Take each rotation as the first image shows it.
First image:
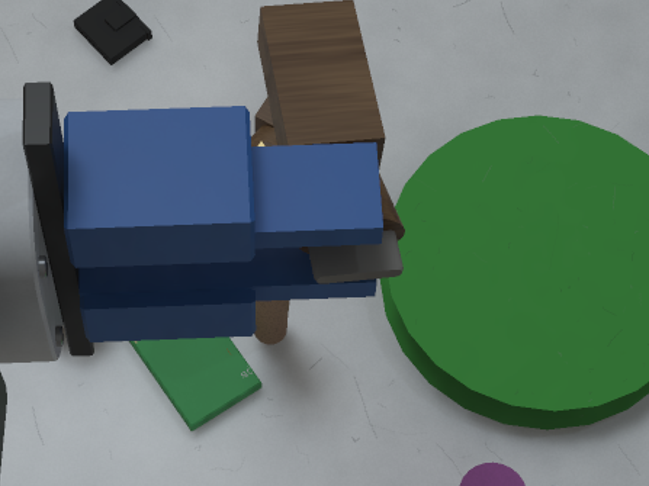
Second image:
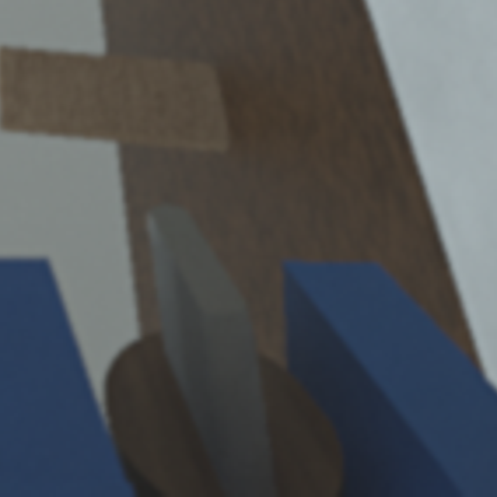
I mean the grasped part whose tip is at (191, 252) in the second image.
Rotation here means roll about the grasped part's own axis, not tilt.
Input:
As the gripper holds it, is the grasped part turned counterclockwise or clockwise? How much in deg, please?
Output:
4 degrees clockwise
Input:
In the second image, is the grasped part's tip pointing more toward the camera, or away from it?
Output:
toward
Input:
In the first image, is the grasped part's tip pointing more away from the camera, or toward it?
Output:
toward
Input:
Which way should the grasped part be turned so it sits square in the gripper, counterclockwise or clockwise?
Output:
counterclockwise
